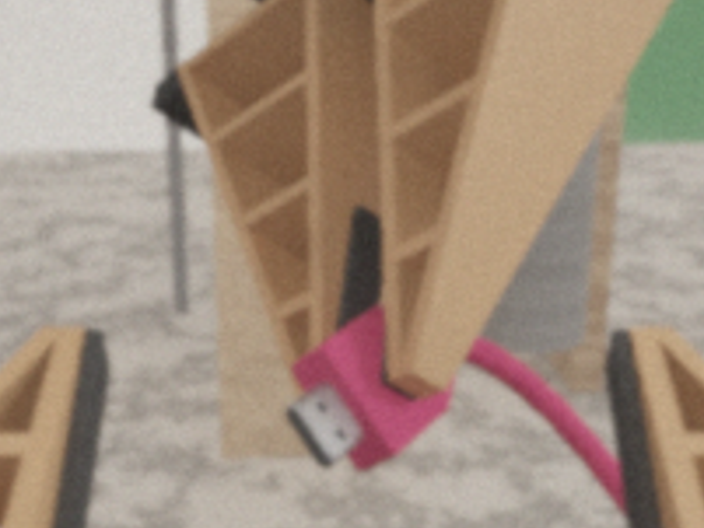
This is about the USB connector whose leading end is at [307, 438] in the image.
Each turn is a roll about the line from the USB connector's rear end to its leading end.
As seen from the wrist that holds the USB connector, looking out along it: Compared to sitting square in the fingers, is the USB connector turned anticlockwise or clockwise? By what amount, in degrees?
Clockwise, 6°
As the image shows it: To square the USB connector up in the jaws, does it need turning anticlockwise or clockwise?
Clockwise
